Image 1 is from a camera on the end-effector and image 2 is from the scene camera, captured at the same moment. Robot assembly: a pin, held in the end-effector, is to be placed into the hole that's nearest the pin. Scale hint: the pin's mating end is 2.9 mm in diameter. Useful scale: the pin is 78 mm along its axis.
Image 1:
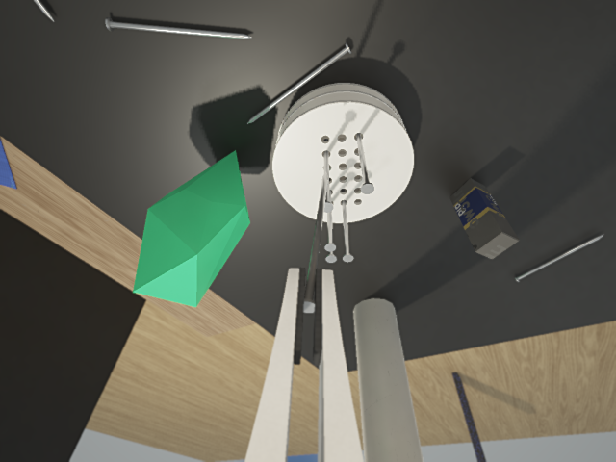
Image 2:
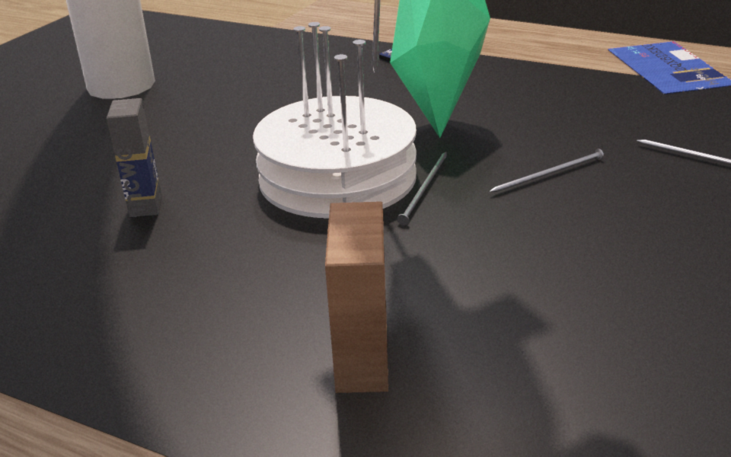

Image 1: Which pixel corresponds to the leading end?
(326, 172)
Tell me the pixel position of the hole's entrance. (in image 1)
(325, 139)
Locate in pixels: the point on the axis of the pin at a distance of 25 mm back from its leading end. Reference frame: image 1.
(321, 203)
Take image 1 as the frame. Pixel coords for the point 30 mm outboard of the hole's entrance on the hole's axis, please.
(325, 167)
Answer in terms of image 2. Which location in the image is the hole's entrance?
(374, 137)
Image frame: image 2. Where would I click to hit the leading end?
(374, 72)
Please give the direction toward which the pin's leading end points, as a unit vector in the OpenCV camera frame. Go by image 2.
[-0.04, 0.86, 0.51]
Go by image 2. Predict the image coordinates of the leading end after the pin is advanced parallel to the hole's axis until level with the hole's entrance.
(376, 139)
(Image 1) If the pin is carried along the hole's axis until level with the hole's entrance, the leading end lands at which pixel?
(325, 136)
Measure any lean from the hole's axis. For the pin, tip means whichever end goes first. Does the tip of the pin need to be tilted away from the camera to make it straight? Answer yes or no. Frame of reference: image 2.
yes
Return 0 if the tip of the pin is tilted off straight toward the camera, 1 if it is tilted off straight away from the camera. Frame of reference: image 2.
0
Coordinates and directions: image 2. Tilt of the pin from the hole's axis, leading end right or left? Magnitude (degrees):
4 deg left
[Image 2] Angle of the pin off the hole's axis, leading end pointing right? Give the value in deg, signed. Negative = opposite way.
-4
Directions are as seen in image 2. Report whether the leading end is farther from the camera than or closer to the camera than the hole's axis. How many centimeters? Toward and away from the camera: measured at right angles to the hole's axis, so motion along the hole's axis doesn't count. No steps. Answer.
0.20 cm closer
